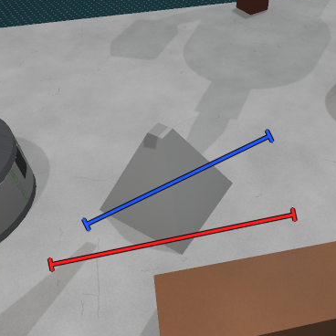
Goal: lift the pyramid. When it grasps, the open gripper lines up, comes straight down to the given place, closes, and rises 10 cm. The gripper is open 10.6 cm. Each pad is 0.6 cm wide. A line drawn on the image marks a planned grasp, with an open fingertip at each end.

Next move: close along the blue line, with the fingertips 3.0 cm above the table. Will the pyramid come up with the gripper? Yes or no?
No
